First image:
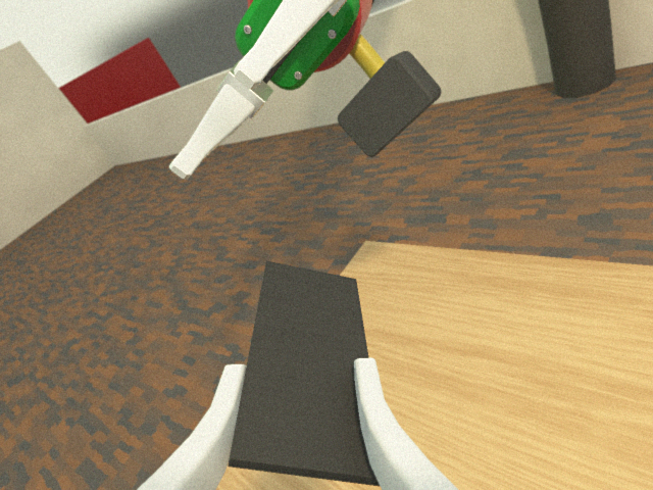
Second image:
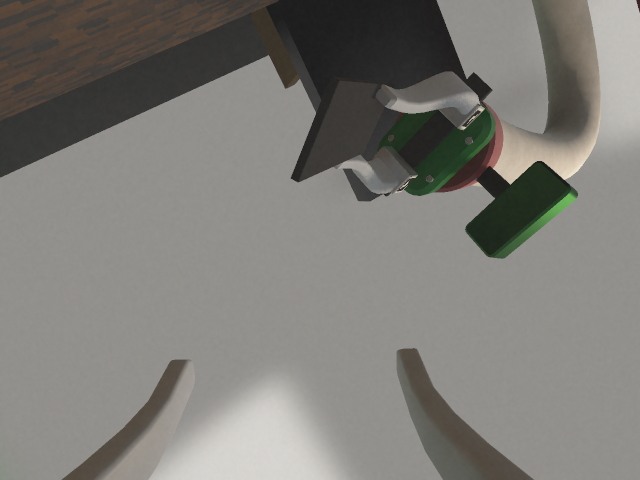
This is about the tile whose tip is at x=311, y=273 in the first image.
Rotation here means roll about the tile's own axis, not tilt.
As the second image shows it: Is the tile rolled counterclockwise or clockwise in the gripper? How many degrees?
Counterclockwise, 16.6 degrees
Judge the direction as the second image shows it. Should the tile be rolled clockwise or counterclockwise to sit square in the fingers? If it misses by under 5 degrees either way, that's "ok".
Clockwise
